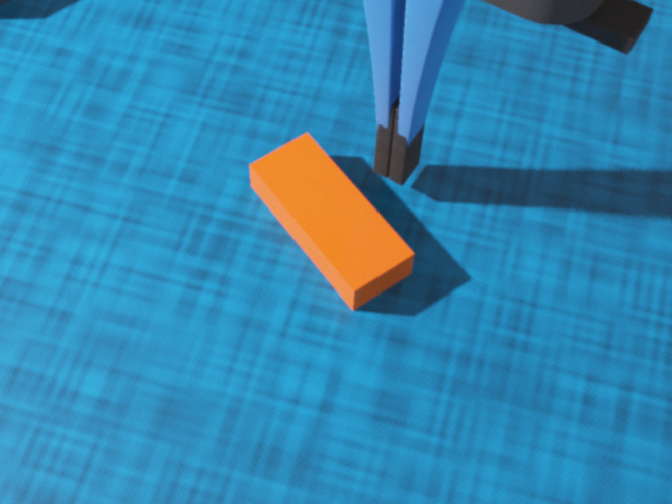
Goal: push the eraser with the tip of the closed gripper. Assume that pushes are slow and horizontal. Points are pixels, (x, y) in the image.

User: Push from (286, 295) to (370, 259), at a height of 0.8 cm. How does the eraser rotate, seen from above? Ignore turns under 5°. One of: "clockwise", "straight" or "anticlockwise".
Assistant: anticlockwise
